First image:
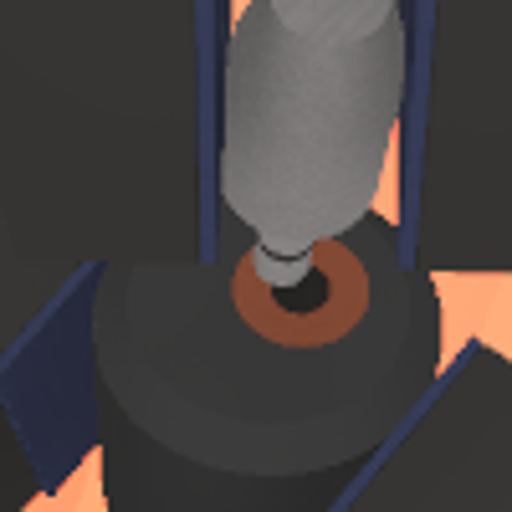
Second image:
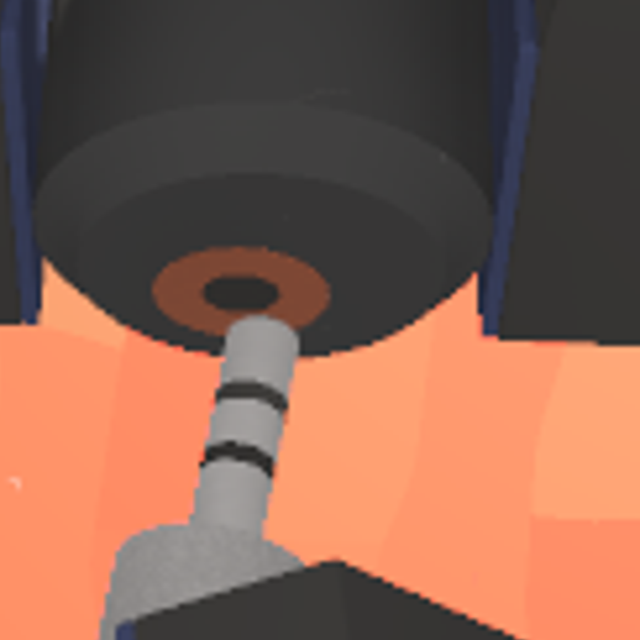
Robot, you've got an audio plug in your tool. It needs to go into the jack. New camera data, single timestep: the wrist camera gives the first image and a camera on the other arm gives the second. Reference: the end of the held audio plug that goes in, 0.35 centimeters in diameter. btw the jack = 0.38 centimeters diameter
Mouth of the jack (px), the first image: (301, 288)
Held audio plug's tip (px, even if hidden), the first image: (280, 263)
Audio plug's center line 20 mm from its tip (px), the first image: (307, 118)
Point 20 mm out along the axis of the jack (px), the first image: (316, 97)
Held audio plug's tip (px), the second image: (265, 330)
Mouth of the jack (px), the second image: (241, 293)
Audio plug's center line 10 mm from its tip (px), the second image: (230, 504)
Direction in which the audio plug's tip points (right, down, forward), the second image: [0.16, -0.87, 0.46]
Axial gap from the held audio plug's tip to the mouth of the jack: 2.4 mm
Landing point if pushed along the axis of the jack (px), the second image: (266, 287)
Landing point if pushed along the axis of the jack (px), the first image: (279, 284)
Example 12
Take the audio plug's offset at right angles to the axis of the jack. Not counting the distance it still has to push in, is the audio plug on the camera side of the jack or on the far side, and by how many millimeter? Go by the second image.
On the camera side, 0.6 mm.
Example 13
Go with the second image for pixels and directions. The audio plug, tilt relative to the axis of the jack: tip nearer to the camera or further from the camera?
Further
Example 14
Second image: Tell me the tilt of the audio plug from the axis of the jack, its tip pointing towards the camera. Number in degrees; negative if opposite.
-6
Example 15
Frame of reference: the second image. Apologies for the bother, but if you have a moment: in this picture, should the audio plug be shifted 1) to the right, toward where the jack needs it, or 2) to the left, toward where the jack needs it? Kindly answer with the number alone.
2
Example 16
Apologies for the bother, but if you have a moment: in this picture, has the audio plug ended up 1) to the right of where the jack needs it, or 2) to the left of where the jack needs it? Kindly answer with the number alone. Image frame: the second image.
1
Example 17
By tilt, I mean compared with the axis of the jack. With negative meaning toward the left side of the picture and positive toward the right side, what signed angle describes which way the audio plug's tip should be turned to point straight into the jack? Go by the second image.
-8°
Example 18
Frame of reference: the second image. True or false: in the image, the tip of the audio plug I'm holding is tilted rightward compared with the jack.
True
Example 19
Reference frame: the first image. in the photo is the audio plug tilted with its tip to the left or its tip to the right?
left
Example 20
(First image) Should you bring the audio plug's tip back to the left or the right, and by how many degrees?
The right, 3°
